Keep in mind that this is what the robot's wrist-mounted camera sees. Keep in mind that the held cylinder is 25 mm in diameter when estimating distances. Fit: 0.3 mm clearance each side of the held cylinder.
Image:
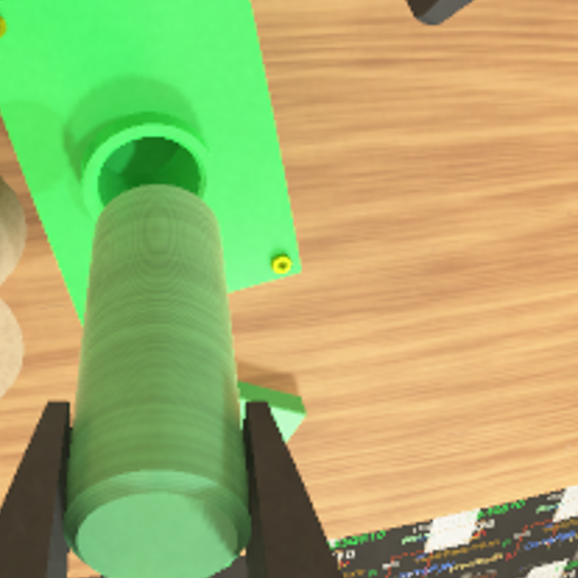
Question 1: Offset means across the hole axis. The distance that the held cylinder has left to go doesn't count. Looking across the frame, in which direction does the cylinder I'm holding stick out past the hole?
To the left.

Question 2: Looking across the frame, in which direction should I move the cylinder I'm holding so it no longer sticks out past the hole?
To the right.

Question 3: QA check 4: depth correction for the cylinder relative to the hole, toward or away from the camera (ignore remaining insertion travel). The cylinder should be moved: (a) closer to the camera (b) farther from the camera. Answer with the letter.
b

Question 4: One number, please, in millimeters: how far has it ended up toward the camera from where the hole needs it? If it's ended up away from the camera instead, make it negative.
+12.5 mm

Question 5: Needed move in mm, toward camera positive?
-12.5 mm

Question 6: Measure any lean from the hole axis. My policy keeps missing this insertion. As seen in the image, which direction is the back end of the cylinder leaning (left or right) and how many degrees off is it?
Left, 8 degrees

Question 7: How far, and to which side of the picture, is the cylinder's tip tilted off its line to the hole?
8° to the right
